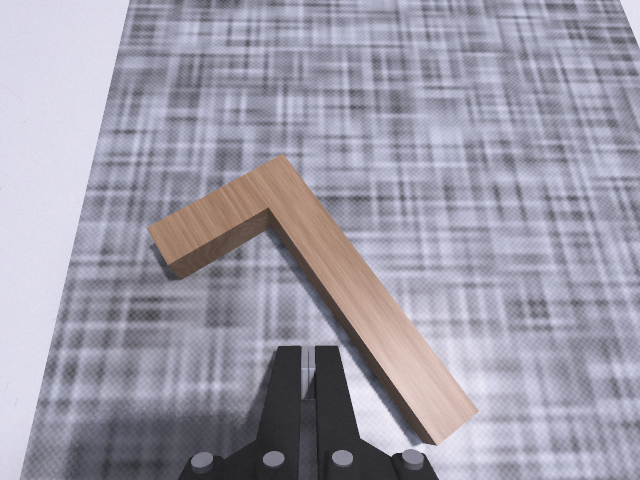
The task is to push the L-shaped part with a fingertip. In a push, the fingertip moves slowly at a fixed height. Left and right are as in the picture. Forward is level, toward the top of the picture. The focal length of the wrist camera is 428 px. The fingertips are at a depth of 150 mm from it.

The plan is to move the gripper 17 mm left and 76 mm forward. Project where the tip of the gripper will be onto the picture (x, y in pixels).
(270, 173)

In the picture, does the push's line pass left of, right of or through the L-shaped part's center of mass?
Left of it

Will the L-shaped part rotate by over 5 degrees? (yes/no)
yes
